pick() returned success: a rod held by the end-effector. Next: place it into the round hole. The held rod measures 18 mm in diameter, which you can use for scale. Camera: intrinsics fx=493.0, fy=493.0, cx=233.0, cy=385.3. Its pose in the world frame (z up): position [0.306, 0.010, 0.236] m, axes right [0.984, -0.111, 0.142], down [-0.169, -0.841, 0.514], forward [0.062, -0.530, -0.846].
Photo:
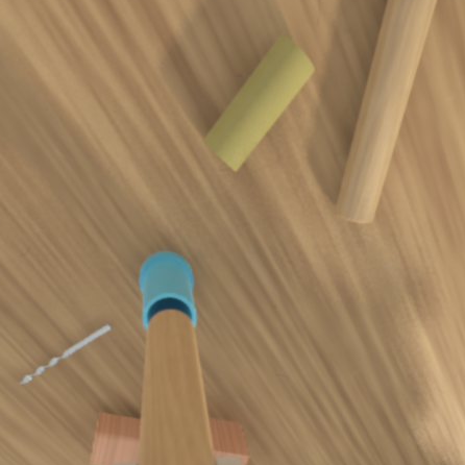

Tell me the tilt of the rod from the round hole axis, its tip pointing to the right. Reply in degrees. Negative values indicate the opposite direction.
+1
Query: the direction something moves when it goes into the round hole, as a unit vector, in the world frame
[0.00, 0.00, -1.00]
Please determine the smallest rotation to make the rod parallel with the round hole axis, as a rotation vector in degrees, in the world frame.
[3, 1, 0]
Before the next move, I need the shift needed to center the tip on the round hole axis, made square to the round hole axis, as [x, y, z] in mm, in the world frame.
[-0.1, 0.0, 0.0]
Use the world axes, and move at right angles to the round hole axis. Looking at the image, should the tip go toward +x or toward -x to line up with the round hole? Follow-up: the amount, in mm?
0 mm
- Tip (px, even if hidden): [170, 330]
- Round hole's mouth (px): [169, 318]
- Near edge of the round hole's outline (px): [167, 297]
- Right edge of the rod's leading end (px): [191, 329]
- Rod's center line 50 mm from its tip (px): [173, 395]
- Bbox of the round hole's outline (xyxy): [146, 297, 192, 339]
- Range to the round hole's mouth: 20.1 cm
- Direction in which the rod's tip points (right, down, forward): [-0.13, -0.48, 0.87]
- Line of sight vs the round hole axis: 23°
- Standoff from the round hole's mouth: 12 mm
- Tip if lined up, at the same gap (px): [170, 330]
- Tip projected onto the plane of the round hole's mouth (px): [169, 318]
